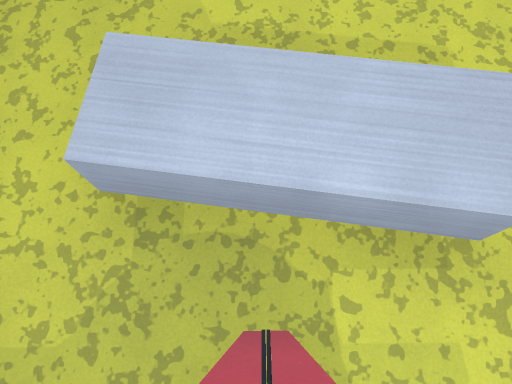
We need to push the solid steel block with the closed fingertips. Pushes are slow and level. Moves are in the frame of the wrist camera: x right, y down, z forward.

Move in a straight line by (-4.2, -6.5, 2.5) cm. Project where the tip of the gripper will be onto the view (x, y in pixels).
(134, 117)

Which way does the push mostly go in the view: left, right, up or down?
up

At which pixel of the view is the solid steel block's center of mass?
(293, 136)

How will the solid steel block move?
It slides, and turns clockwise by about 20° (seen from above).
